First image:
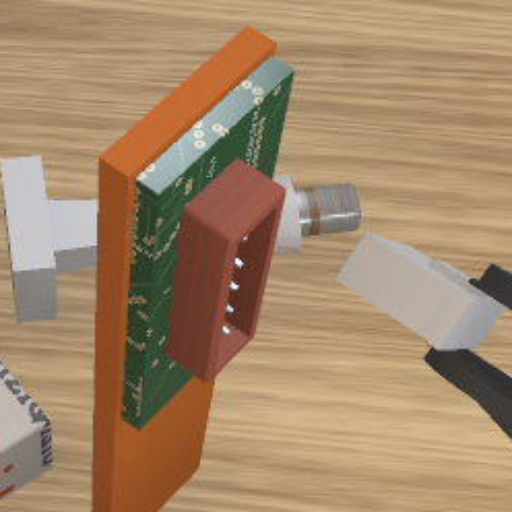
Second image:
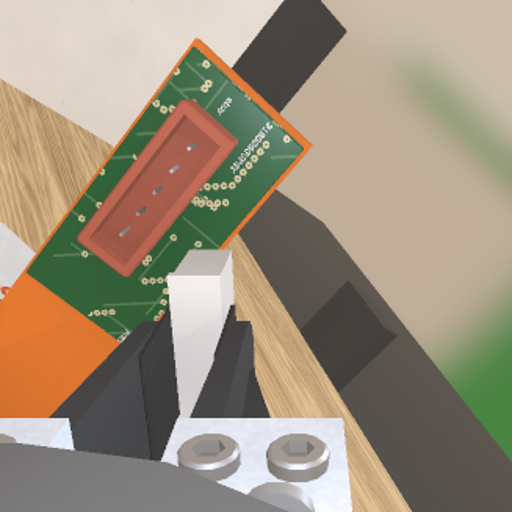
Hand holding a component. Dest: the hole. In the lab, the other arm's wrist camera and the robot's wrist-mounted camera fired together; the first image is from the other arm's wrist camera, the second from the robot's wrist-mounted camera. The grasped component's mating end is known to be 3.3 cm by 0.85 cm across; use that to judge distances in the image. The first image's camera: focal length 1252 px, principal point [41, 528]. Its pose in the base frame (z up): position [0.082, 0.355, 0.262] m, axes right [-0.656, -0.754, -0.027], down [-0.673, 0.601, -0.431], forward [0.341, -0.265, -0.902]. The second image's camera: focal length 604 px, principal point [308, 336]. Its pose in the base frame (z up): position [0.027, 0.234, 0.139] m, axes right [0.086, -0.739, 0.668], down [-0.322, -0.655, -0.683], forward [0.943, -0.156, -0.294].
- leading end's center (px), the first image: [374, 261]
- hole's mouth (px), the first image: [244, 294]
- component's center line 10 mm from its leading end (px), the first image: [423, 293]
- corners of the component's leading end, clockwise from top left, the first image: [364, 231], [410, 245], [382, 286], [333, 278]
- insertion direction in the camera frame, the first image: [-0.74, -0.60, 0.31]
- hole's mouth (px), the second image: [152, 194]
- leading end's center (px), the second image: [215, 325]
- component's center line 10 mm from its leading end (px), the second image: [208, 344]
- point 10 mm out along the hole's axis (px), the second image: [140, 203]
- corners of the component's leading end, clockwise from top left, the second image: [189, 249], [231, 249], [239, 394], [201, 394]
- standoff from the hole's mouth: 8.2 mm
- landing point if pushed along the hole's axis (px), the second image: [220, 311]
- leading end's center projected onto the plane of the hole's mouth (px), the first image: [335, 235]
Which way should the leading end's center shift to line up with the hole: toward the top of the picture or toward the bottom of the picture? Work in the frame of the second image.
up
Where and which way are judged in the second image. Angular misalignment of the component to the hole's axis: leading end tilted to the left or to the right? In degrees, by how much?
0°
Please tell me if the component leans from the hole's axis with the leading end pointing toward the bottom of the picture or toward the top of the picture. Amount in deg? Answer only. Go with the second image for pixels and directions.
0°
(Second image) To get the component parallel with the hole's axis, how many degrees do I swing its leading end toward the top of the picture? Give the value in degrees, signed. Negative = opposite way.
0
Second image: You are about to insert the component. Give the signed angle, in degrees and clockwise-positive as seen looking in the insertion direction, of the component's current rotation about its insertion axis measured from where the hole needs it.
-42°
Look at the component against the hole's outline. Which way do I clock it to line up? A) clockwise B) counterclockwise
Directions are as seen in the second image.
A
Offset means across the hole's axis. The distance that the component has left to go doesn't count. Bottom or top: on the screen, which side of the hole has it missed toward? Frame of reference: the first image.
top
